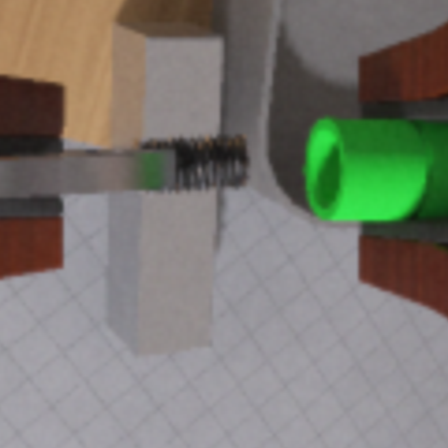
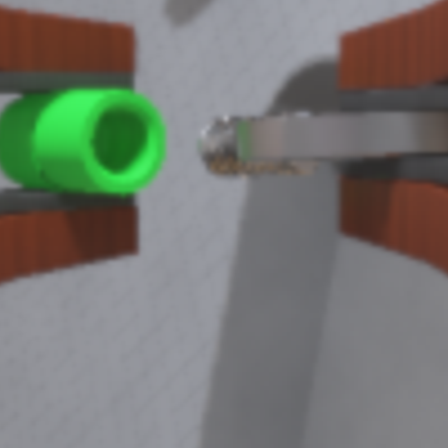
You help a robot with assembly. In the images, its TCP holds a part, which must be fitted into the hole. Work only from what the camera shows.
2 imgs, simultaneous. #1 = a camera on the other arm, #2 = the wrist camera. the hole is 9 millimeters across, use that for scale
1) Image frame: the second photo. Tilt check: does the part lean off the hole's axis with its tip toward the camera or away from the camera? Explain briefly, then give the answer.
Tip at (219, 147)
30 mm back along its center line: (400, 136)
If it were straight, that would be at (377, 150)
The difference has a component of 24.2 px away from the camera
At about 6.09 px/mm, that's 24.2 / 6.09 = 4.0 mm
Its tail end leans asin(4.0 / 30) = 8° that way, so its tip points toward the camera
So: toward
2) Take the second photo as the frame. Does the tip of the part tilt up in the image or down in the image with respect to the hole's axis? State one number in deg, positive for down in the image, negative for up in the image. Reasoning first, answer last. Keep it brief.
Tip at (219, 147)
30 mm back along its center line: (400, 136)
If it were straight, that would be at (377, 150)
The difference has a component of 13.8 px up in the image
At about 8.51 px/mm, that's 13.8 / 8.51 = 1.6 mm
Its tail end leans asin(1.6 / 30) = 3° that way, so its tip points down in the image
So: 3
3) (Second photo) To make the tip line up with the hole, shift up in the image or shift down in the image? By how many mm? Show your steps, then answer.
Tip at (219, 147), hole at (124, 142)
Gap along the axis ≈ 7.8 mm
Pushed straight in, it lands at (183, 147)
Its miss has a component of 4.3 px down in the image
Scale that way ≈ 7.48 px/mm
Offset = 4.3 / 7.48 = 0.6 mm
So: up, 0.6 mm
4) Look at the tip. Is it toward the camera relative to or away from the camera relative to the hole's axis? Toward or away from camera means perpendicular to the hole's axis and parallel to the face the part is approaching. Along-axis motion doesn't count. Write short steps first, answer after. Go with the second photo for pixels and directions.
The second photo: tip at (219, 147), hole at (124, 142)
The first photo: tip at (244, 161), hole at (324, 169)
Let g be the gap along the axis, d the offset away from the second photo's camera, and s the offset downward in the second photo
s ≈ 0.6 mm
In the second photo it looks 12.4 mm out along the axis: 0.56 g + 0.83 d = 12.4
In the first photo it looks 11.0 mm out along the axis: 0.92 g + 0.39 d - 0.02 s = 11.0
Solving: g = 7.9 mm, d = 9.6 mm
So: away
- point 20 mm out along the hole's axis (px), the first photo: (179, 169)
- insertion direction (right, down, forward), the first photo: [0.91, 0.00, 0.41]
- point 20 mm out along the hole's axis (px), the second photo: (218, 143)
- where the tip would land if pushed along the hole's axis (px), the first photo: (297, 162)
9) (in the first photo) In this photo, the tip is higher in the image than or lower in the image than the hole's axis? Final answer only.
higher
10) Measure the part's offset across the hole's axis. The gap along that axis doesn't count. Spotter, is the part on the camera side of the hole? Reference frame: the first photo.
No
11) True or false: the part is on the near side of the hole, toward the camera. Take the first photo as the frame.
False
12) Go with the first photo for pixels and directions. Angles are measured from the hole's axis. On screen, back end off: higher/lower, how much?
Lower, 3°
